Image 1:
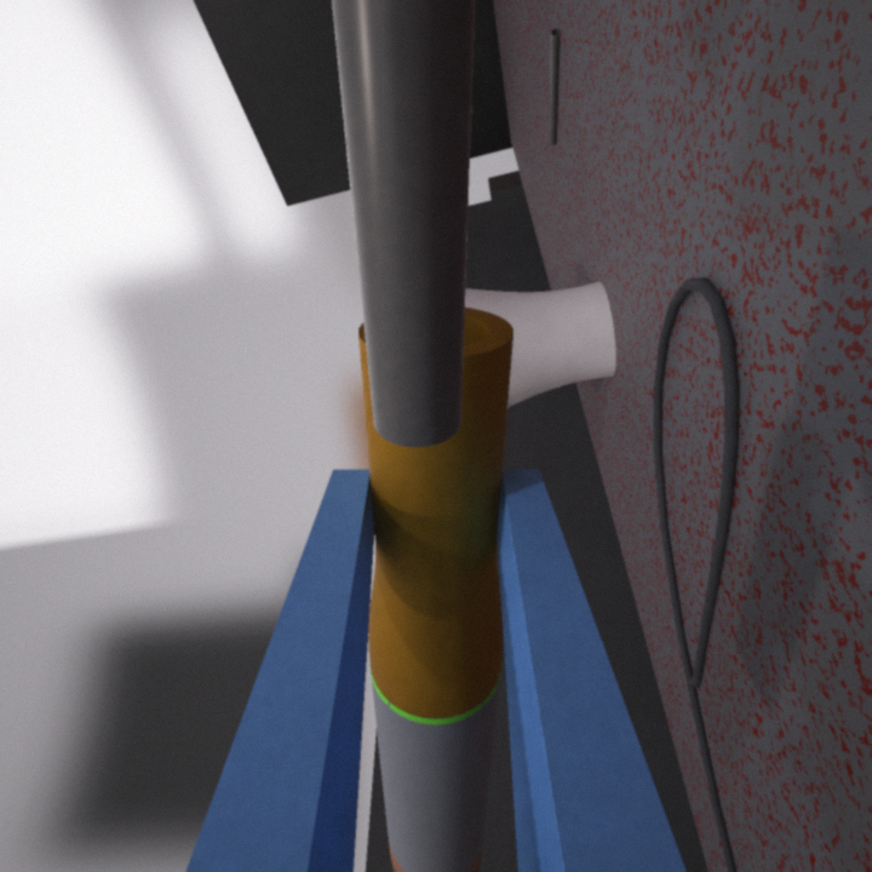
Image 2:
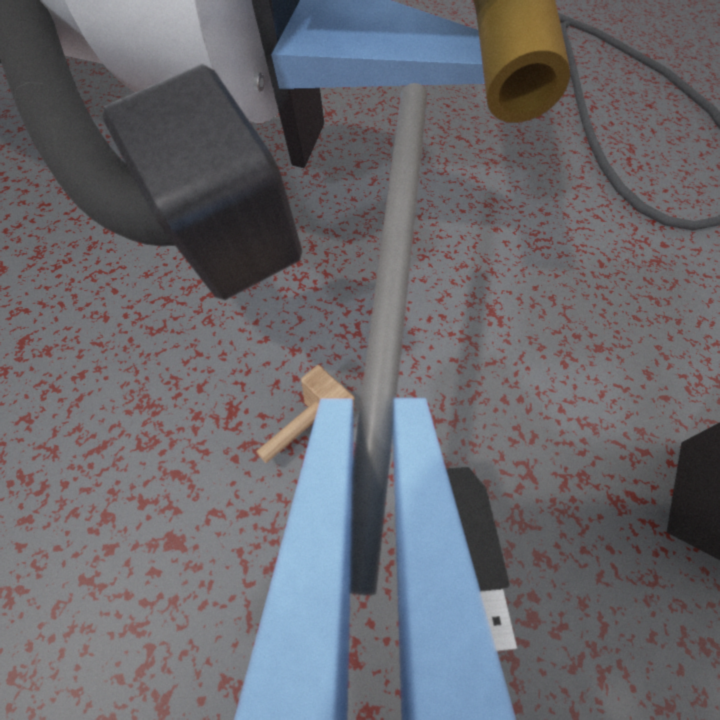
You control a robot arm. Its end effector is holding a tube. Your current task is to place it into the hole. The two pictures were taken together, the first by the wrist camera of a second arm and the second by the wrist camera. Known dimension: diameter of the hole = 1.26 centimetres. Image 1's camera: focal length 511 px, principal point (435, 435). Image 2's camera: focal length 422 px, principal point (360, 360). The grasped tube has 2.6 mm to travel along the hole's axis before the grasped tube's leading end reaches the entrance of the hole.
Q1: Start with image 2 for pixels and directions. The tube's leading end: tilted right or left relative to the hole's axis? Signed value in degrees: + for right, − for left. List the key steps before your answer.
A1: Leading end at (414, 95)
50 mm back along its center line: (391, 289)
If it were straight, that would be at (423, 291)
The difference has a component of 29.8 px left
At about 5.19 px/mm, that's 29.8 / 5.19 = 5.7 mm
Its back end leans asin(5.7 / 50) = 7° that way, so its leading end points right
=> 7
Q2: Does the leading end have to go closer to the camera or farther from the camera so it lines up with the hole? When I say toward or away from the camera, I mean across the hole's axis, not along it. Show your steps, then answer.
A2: Image 2: leading end at (414, 95), hole at (527, 89)
Image 1: leading end at (417, 419), hole at (435, 328)
Let g be the gap along the axis, d the offset away from image 2's camera, and s the offset to the right in image 2
s ≈ -24.7 mm
In image 2 it looks -7.7 mm out along the axis: 0.67 g + 0.73 d + 0.11 s = -7.7
In image 1 it looks -1.3 mm across the axis (right is positive): 0.95 d - 0.3 s = -1.3
Solving: g = 2.6 mm, d = -9.2 mm
=> farther
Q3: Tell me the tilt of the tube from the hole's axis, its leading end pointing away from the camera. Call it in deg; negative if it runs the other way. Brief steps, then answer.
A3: Leading end at (414, 95)
50 mm back along its center line: (391, 289)
If it were straight, that would be at (423, 291)
The difference has a component of 5.3 px closer to the camera
At about 2.64 px/mm, that's 5.3 / 2.64 = 2.0 mm
Its back end leans asin(2.0 / 50) = 2° that way, so its leading end points farther from the camera
=> 2
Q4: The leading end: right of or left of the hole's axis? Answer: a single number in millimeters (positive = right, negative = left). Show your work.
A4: Leading end at (414, 95), hole at (527, 89)
Gap along the axis ≈ 2.6 mm
Pushed straight in, it lands at (413, 87)
Its miss has a component of 114.5 px left
Scale that way ≈ 4.63 px/mm
Offset = 114.5 / 4.63 = 24.7 mm
=> -24.7
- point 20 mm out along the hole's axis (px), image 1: (435, 128)
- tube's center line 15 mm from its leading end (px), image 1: (410, 188)
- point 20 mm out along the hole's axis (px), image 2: (538, 158)
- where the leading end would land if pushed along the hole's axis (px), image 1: (418, 450)
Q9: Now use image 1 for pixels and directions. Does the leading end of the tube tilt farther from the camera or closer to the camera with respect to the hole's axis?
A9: farther
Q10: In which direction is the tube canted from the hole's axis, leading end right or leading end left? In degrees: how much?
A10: 0°
